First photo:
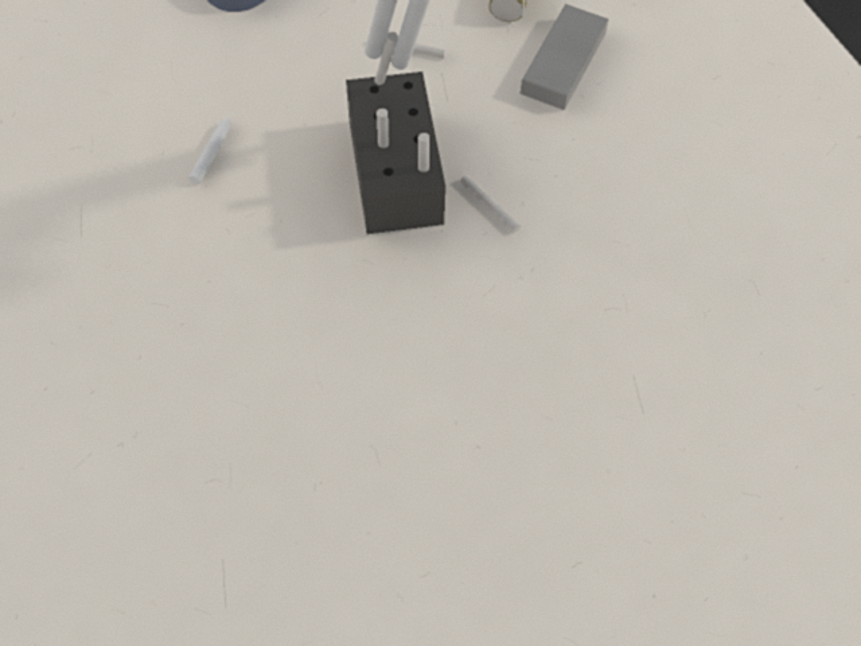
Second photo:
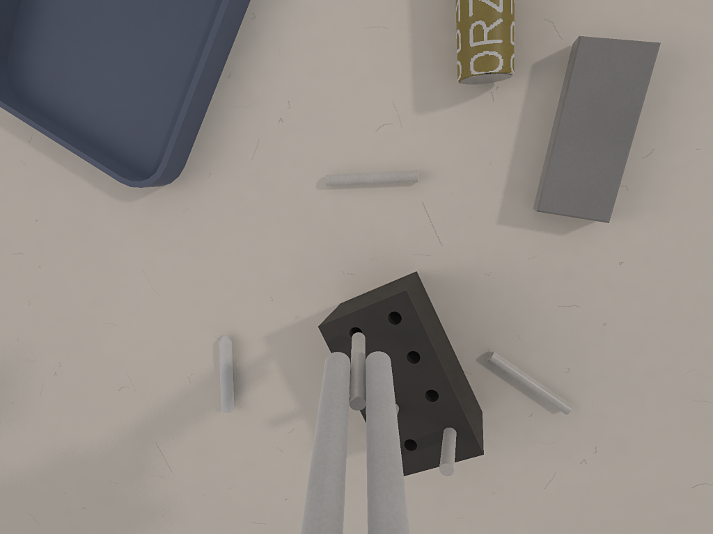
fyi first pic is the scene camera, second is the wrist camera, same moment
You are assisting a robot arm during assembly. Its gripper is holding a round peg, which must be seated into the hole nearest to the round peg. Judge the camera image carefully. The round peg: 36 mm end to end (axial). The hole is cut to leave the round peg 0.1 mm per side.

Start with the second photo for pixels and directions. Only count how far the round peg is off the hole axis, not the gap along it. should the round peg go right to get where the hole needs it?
no

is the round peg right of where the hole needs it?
yes

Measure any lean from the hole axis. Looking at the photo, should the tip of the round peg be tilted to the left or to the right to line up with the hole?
To the right.

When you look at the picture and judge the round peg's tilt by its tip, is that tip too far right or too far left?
The tip is too far left.

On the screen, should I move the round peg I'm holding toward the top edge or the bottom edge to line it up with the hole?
bottom

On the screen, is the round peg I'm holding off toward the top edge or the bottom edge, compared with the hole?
top

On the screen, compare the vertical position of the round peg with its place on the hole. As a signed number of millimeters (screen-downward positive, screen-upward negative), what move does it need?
+0.7 mm

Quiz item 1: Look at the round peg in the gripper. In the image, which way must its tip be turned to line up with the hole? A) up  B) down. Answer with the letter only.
B

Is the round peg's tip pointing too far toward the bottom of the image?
No

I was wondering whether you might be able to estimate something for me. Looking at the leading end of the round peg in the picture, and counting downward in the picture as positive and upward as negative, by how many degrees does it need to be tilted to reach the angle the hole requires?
+7.2°
